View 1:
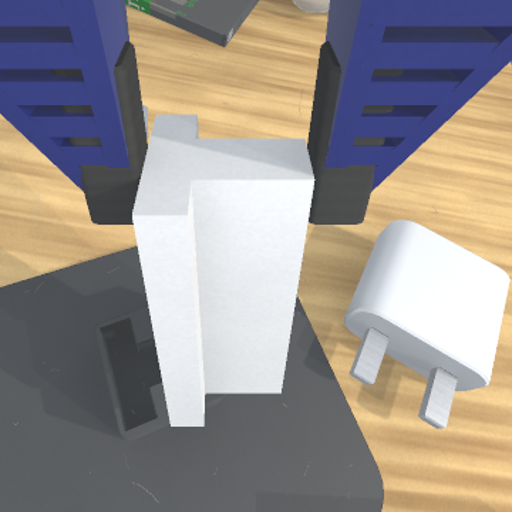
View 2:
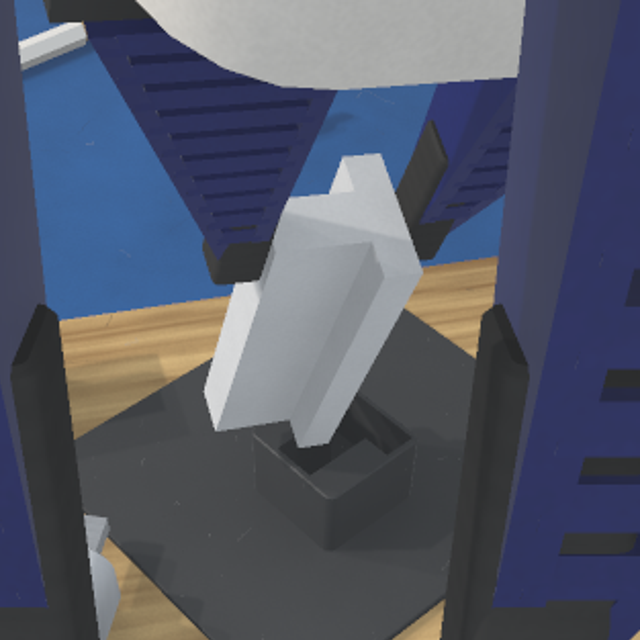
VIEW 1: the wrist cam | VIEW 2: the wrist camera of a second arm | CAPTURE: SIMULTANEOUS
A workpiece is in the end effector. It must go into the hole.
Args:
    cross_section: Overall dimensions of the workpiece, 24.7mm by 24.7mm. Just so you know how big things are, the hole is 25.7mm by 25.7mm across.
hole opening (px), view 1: (160,358)
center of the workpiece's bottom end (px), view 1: (227,371)
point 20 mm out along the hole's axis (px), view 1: (161,341)
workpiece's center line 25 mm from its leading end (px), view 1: (227,310)
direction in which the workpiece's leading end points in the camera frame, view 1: [0.00, 0.78, 0.62]
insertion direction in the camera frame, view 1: [-0.13, 0.54, 0.83]
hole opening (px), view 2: (334,434)
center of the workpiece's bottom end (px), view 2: (261,403)
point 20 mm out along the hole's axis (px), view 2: (337,370)
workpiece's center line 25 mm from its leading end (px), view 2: (286,343)
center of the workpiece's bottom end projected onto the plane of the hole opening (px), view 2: (263,437)
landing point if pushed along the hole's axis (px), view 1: (221,378)

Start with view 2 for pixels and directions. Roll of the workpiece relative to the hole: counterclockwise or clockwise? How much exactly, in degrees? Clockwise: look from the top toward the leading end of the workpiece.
clockwise, 23 deg

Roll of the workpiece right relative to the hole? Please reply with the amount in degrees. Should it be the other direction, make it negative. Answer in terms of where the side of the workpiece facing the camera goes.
-23

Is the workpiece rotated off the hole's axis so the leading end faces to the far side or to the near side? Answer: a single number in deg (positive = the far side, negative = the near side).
+15

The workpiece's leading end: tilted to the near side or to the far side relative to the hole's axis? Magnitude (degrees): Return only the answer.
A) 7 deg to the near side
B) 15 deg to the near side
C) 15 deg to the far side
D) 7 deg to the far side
C

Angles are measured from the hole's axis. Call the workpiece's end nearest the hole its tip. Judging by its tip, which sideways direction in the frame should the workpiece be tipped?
Right

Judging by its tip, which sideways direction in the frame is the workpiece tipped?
Left

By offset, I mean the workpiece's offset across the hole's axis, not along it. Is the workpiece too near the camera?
Yes

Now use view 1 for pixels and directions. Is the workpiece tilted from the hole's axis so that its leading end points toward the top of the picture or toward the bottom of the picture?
down

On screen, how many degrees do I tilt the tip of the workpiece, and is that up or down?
19°, up
